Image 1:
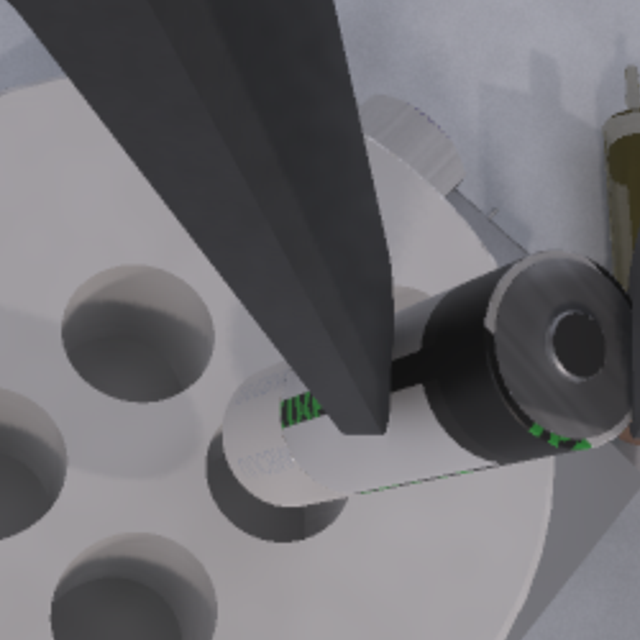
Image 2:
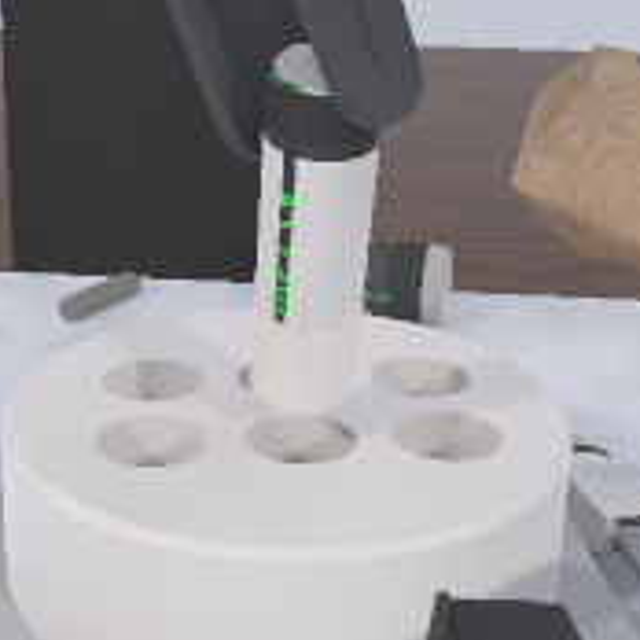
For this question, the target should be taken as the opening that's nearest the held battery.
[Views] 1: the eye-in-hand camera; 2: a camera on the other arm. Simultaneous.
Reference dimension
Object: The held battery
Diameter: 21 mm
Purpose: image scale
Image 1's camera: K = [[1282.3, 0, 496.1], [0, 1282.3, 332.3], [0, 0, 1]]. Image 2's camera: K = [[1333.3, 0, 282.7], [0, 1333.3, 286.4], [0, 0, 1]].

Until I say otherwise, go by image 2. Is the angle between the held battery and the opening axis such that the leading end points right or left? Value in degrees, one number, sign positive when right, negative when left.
-2
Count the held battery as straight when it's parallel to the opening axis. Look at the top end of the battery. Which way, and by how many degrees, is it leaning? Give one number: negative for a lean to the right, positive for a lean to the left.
-2°
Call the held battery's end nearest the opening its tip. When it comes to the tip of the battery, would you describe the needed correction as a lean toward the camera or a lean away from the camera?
Toward
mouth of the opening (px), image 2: [301, 437]
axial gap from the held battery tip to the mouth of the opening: 11.8 mm
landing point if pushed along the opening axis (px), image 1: [270, 459]
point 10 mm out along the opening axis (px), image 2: [302, 393]
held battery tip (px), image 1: [288, 435]
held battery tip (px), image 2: [302, 380]
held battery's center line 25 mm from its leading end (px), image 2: [310, 279]
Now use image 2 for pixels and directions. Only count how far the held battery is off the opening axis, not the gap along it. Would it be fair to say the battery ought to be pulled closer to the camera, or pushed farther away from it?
pulled
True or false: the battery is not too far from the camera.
False
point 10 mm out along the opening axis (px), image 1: [296, 450]
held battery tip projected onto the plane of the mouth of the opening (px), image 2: [300, 433]
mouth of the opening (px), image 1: [280, 469]
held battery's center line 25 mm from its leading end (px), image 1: [368, 411]
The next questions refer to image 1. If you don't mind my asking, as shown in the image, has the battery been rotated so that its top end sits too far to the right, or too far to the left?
Its top end sits 12° too far to the right.
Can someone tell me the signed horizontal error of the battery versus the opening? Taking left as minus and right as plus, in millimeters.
-1.7 mm
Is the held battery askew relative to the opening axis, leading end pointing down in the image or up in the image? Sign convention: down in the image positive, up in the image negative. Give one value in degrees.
-9
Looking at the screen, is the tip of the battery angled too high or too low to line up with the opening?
Too high
